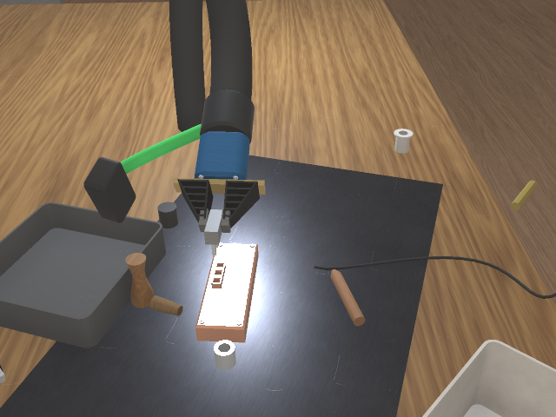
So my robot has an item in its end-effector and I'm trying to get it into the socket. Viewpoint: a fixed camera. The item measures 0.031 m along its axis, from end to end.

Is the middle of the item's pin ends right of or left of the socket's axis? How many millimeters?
0 mm

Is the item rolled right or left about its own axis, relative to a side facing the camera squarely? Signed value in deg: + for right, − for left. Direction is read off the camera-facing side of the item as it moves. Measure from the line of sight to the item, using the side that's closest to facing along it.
-12

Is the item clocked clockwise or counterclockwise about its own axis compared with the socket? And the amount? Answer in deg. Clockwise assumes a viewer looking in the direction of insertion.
0°

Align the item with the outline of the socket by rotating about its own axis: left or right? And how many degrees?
0°
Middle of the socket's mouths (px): [218, 272]
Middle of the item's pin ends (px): [216, 246]
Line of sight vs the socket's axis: 51°
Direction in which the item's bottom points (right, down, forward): [0.01, 0.83, 0.56]
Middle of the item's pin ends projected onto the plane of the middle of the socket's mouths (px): [218, 272]
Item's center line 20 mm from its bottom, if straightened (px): [214, 230]
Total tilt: 0°
